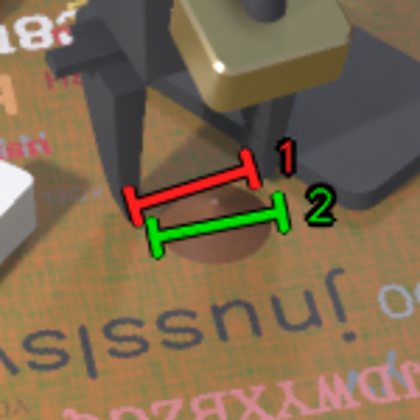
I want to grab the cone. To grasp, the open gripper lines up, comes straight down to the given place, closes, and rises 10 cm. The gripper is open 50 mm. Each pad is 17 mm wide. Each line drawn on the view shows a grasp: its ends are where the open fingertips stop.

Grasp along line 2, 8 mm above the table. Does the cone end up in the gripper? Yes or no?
No
